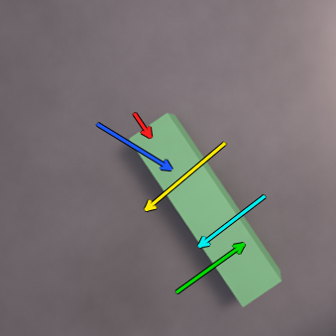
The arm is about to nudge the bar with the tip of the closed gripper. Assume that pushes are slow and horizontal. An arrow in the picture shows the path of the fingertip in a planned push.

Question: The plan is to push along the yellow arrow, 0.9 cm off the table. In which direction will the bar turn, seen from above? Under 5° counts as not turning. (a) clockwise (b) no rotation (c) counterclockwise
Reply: c
